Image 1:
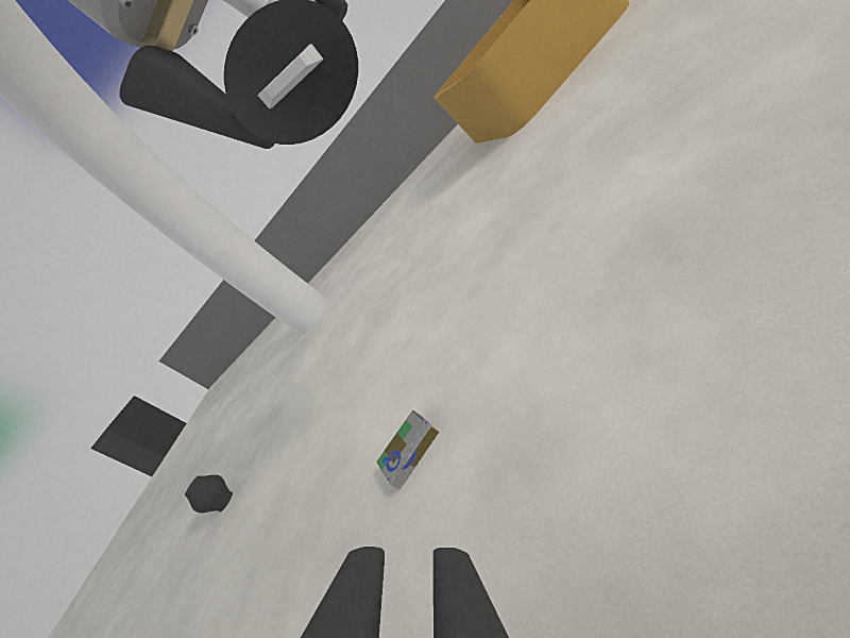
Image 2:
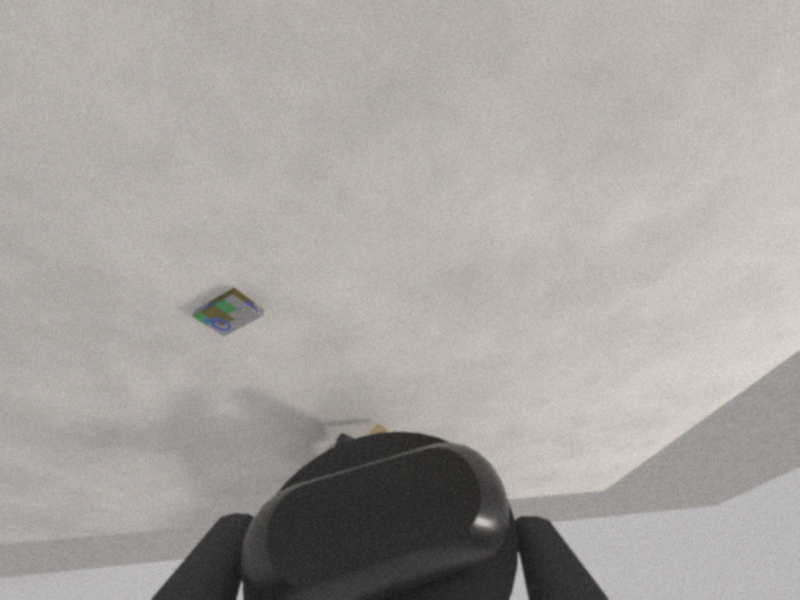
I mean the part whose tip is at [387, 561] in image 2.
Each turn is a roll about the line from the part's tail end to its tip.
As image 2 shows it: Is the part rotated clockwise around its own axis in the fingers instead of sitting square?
no
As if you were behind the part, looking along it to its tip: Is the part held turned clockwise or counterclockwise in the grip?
counterclockwise
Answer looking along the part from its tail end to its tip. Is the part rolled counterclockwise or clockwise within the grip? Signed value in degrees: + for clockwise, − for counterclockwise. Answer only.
-16
